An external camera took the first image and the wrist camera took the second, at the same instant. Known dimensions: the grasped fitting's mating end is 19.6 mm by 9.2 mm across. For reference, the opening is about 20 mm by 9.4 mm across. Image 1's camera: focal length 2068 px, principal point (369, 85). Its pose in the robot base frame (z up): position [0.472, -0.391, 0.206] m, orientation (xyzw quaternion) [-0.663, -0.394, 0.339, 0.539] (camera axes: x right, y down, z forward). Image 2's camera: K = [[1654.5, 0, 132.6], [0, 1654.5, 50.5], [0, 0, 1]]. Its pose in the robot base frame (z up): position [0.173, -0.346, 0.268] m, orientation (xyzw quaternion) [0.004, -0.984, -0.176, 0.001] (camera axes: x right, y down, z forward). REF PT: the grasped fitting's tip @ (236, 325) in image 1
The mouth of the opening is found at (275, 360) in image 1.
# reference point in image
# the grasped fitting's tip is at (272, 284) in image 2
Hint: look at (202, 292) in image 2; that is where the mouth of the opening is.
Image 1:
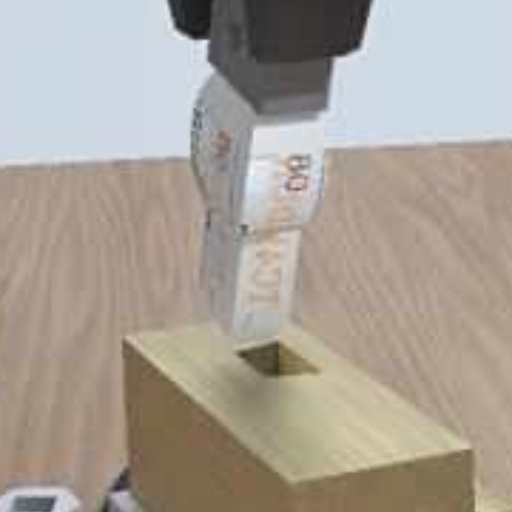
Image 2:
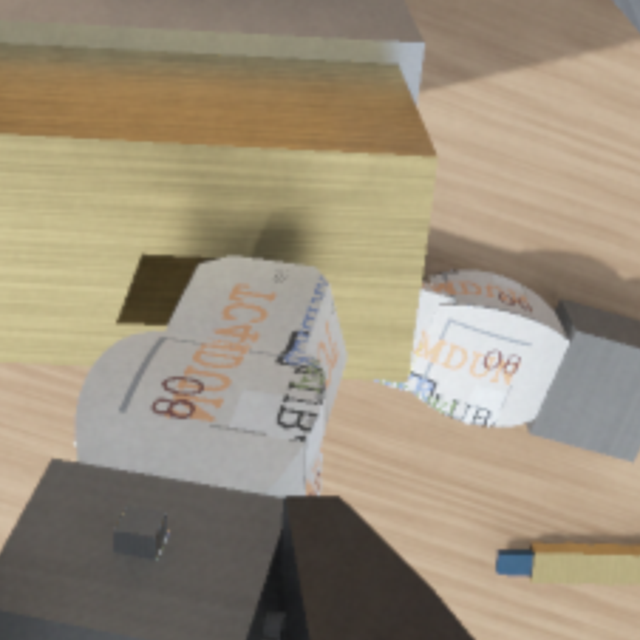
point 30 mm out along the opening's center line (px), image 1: (269, 189)
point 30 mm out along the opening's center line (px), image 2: (213, 435)
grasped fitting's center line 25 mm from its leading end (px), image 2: (222, 404)
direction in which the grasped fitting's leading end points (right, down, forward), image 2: [0.28, -0.36, 0.89]
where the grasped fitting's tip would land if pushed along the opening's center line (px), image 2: (269, 265)
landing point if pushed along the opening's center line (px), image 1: (237, 351)

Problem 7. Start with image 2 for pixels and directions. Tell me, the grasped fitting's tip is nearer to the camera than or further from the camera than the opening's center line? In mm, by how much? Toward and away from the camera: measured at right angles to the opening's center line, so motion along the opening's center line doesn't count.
3 mm nearer

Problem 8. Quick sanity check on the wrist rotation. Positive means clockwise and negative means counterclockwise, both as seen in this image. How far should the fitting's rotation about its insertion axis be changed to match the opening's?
3°

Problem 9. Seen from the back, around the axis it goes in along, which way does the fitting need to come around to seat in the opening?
Clockwise

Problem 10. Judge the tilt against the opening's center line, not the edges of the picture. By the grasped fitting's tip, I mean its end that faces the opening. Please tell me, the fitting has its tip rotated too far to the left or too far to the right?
Too far to the right.

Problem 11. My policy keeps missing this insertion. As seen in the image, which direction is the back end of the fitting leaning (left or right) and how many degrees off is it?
Left, 16 degrees

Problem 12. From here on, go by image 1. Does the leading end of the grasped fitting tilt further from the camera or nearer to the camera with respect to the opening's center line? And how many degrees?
14° further
